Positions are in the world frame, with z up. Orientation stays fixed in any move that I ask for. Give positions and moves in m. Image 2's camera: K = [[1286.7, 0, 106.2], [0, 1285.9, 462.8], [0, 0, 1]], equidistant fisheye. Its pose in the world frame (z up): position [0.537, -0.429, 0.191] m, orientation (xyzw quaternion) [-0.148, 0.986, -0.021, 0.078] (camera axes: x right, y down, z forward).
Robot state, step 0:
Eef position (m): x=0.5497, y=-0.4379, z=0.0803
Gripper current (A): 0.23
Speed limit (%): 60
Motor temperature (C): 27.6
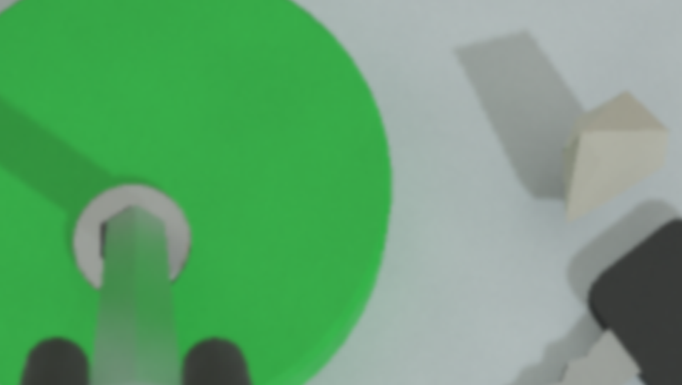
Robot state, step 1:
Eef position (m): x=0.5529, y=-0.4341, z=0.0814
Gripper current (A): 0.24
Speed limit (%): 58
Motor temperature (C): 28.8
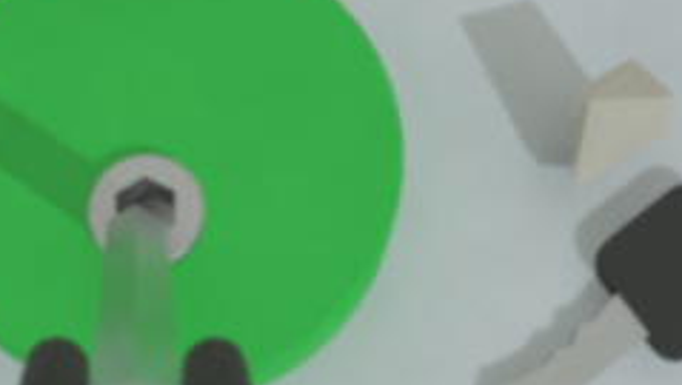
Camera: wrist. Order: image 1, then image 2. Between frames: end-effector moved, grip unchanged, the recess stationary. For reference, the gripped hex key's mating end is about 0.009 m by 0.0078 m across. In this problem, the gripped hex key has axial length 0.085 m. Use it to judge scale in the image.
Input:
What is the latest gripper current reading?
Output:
0.24 A
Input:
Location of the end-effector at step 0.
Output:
x=0.5497, y=-0.4379, z=0.0803
